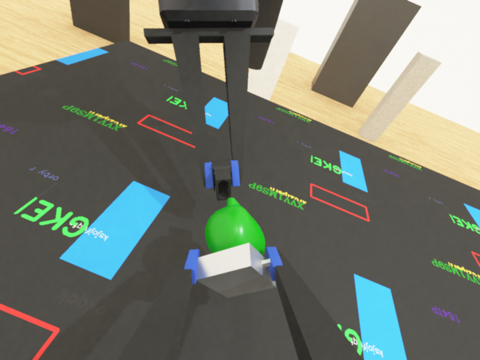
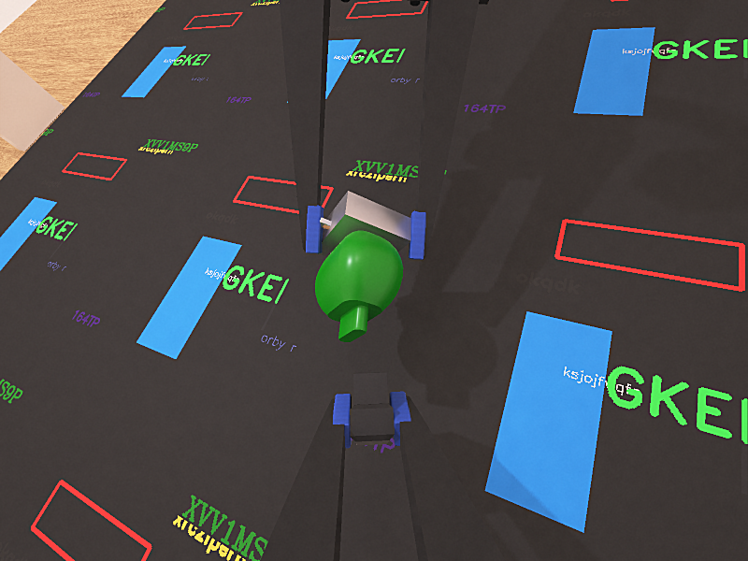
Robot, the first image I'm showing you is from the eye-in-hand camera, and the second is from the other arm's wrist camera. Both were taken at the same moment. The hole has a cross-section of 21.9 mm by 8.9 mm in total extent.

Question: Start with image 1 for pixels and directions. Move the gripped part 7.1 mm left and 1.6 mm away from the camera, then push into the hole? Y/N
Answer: No. Tilt the gripped part's tail end 6° right, pivoting on its tip. Roll it 29° clockwise, as seen from its tail end. Then make that move, and push it straight in.
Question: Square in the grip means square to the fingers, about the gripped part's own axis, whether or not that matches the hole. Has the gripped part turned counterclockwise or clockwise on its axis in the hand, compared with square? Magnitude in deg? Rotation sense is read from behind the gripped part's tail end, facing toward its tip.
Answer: Counterclockwise, 29°
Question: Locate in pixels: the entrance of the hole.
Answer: (223, 190)
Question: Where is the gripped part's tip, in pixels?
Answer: (235, 204)
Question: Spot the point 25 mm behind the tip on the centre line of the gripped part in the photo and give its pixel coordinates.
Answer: (236, 233)
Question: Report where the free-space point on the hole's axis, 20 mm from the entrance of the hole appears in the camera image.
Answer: (226, 209)
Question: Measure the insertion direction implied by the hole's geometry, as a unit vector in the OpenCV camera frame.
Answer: [-0.15, -0.69, 0.70]
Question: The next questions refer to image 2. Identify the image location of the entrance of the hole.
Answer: (369, 379)
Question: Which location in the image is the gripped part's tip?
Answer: (352, 336)
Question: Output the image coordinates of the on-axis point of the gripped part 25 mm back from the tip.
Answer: (357, 284)
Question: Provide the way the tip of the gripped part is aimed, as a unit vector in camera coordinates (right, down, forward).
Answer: [-0.06, 0.87, -0.48]
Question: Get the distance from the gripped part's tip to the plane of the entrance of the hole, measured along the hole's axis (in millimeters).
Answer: 17.9 mm
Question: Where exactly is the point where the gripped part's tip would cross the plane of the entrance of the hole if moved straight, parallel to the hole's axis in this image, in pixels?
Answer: (352, 378)
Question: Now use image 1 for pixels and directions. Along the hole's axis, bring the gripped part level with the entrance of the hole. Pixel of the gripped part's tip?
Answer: (232, 187)
